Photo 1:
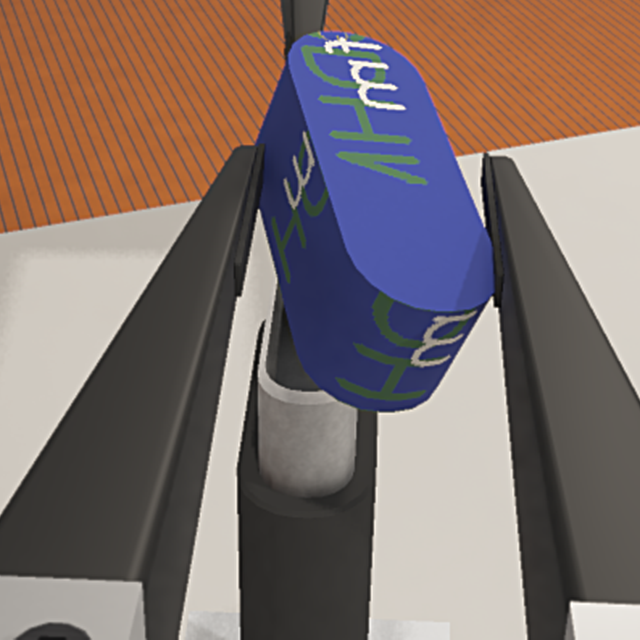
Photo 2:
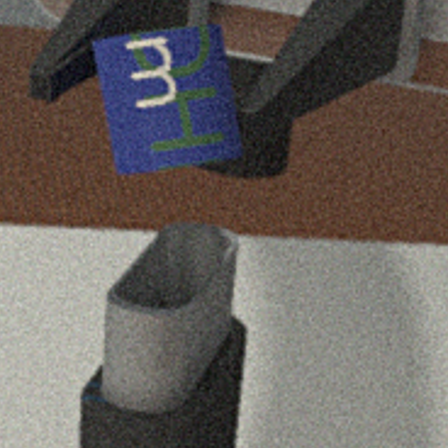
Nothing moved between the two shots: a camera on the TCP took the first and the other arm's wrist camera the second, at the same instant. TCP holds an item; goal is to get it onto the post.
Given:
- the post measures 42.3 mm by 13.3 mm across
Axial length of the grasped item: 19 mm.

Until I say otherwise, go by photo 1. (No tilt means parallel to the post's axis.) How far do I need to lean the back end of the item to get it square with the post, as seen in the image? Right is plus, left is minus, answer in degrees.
-16.9°
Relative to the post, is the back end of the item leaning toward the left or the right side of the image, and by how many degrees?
Toward the right side, 16.9 degrees
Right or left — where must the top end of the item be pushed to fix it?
It must be pushed to the left.
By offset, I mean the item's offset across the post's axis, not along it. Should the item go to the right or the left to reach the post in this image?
The left
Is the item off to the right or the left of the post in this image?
The right
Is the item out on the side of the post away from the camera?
No
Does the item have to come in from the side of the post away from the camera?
No
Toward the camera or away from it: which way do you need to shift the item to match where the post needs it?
Away
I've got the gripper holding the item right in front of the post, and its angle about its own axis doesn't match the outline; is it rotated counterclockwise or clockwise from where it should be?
It's rotated 18.6° counterclockwise from where it should be.
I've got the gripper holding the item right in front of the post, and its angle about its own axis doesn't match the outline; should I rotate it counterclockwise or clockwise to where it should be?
Rotate it 18.6° clockwise.
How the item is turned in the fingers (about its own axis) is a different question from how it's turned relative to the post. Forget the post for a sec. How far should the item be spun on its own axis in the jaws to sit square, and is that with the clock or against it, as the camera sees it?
16.9 degrees with the clock
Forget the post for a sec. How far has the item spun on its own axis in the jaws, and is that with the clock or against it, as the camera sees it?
16.9 degrees against the clock
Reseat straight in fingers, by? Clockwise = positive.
+16.9°
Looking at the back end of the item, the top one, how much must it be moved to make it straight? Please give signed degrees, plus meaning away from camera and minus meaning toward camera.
+11.6°
